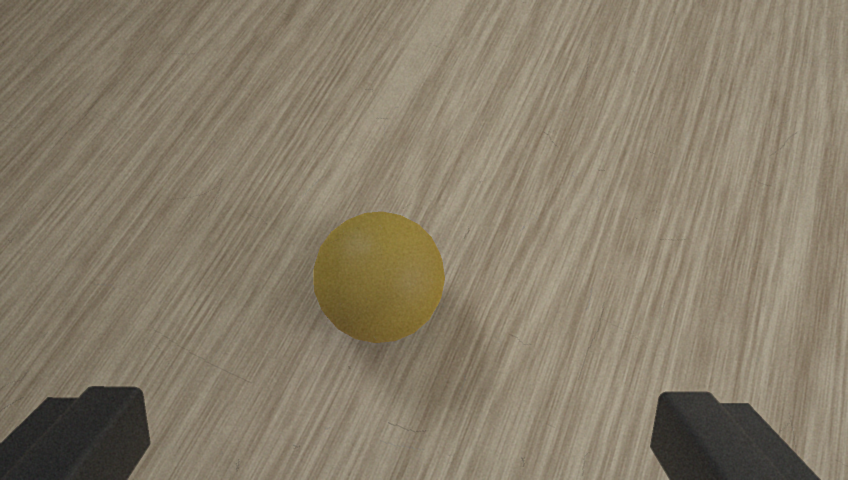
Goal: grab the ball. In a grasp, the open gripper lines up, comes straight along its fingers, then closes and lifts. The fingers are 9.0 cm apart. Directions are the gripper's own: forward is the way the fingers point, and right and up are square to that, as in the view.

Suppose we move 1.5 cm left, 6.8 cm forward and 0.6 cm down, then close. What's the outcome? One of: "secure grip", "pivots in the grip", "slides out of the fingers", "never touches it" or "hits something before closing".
secure grip

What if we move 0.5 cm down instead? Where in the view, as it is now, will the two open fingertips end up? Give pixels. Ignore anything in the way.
(151, 441) and (648, 444)

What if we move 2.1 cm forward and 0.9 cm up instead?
(185, 316) and (620, 322)

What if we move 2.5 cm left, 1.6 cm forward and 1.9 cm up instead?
(38, 282) and (509, 289)

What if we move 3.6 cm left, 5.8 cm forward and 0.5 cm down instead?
(105, 302) and (437, 306)

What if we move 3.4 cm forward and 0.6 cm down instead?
(212, 352) and (593, 356)

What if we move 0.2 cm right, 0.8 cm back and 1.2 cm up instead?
(127, 382) and (696, 388)
